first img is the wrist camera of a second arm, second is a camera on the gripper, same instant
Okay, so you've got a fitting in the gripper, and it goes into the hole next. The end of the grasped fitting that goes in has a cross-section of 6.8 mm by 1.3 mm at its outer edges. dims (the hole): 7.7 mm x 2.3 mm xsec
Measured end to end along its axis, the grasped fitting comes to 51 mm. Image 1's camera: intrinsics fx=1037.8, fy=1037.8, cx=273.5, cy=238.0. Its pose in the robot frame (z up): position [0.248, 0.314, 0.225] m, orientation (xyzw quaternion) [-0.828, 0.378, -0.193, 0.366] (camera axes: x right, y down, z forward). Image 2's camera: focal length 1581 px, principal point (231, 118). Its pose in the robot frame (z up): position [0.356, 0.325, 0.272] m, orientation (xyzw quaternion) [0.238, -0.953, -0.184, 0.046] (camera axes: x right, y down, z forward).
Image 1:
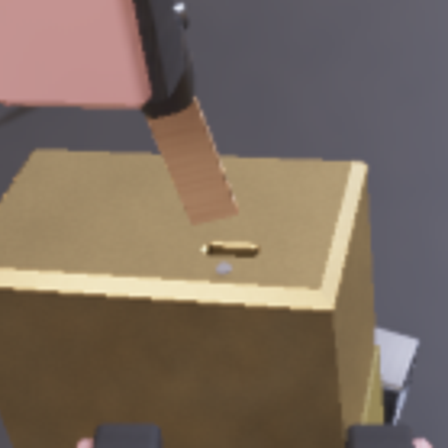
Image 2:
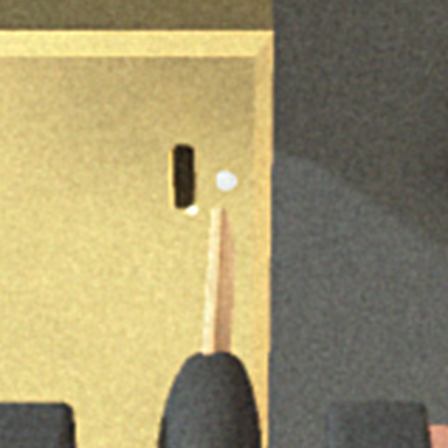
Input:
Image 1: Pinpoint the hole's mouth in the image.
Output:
(231, 249)
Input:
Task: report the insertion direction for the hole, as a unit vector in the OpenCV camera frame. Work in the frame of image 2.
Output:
[0.00, -0.50, 0.86]
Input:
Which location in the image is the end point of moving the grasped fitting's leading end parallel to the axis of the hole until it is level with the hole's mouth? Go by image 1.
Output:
(224, 269)
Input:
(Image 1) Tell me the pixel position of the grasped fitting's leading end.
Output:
(215, 217)
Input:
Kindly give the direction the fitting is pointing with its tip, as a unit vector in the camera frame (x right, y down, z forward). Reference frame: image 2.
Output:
[0.04, -0.67, 0.74]
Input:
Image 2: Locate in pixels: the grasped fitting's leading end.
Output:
(224, 230)
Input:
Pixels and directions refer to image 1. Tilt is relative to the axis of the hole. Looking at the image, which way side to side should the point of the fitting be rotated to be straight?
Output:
Left
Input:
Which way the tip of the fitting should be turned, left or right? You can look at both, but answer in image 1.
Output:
It should be turned to the left.
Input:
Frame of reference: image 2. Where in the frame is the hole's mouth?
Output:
(183, 179)
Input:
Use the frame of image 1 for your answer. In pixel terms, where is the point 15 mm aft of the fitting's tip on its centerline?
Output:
(176, 120)
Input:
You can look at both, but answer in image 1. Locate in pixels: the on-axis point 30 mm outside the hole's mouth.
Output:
(200, 61)
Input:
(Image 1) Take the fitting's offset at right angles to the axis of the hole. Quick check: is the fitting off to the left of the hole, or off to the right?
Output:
It's off to the left.
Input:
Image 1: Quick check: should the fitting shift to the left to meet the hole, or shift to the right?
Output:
It should shift to the right.
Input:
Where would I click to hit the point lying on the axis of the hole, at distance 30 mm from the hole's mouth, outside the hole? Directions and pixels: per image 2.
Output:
(174, 373)
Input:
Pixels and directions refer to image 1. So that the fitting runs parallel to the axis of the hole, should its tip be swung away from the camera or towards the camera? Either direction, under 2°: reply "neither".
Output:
away
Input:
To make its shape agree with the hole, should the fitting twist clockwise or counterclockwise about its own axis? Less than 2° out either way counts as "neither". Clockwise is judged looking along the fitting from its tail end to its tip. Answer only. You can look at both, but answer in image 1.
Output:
clockwise
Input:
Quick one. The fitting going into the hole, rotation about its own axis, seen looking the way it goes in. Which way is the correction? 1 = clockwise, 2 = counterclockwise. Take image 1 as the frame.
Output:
1
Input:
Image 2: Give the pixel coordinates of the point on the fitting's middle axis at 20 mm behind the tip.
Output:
(213, 400)
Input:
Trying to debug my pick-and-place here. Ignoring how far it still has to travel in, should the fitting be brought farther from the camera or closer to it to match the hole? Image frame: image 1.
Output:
Farther
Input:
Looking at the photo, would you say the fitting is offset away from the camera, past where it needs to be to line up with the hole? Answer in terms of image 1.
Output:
No
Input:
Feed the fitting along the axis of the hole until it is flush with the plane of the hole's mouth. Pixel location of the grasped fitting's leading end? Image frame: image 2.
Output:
(224, 179)
